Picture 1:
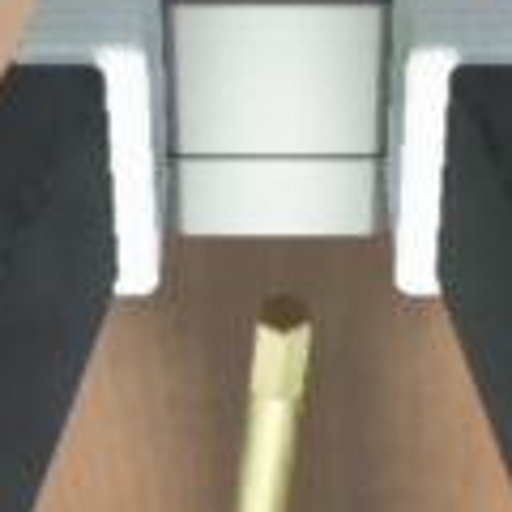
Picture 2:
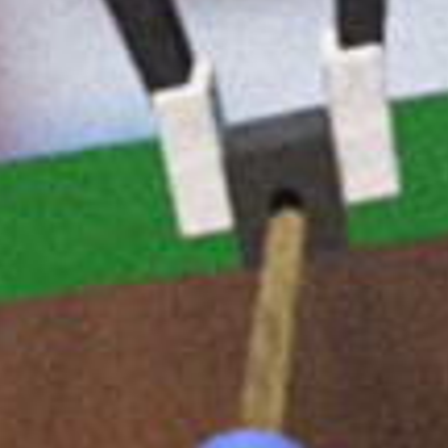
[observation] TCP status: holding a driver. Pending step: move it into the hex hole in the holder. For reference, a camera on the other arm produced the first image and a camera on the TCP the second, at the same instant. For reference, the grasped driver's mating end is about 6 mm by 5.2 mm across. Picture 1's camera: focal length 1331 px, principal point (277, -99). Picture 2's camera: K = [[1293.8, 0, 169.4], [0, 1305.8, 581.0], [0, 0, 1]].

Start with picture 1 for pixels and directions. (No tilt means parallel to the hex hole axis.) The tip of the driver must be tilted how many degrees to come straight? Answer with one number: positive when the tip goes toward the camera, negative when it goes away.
-7°
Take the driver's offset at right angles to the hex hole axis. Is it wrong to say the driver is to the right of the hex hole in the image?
No
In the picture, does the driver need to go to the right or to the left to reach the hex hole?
It needs to go to the left.
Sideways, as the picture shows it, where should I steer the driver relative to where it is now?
Further left
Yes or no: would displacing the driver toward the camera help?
No
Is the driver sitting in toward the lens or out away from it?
in
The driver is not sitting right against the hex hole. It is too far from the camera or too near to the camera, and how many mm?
Too near to the camera, by 1.5 mm.
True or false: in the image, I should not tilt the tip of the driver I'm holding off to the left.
False
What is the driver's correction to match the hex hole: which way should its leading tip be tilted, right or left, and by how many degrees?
Left, 5 degrees
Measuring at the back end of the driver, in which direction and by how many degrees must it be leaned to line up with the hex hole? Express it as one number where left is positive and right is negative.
-5°
